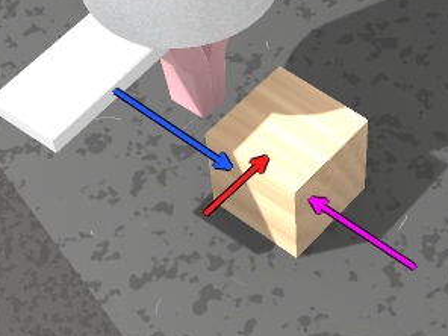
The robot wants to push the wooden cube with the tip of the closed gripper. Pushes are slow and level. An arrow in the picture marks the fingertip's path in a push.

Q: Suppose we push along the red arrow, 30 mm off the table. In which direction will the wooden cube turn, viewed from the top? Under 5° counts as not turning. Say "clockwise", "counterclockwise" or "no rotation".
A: no rotation
